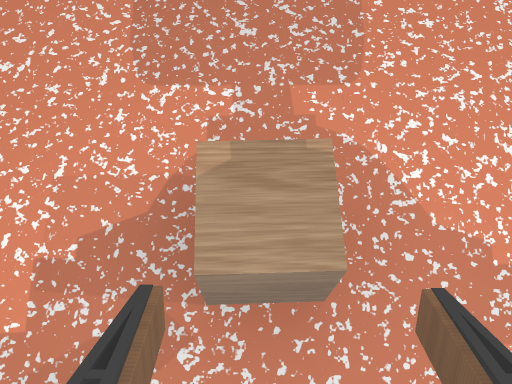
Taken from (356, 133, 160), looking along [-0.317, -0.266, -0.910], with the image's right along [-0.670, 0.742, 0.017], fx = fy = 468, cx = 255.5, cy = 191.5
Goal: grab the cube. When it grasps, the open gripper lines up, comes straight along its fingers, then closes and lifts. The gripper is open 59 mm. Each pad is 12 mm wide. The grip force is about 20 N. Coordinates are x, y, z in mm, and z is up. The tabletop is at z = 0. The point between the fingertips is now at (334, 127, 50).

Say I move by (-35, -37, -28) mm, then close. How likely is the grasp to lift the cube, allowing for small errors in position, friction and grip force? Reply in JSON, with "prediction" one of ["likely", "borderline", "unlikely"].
{"prediction": "likely"}

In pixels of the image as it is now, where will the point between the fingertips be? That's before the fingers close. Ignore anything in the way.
(268, 169)

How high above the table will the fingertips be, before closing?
22 mm

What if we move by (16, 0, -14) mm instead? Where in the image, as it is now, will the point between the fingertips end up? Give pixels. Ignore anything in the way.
(245, 367)
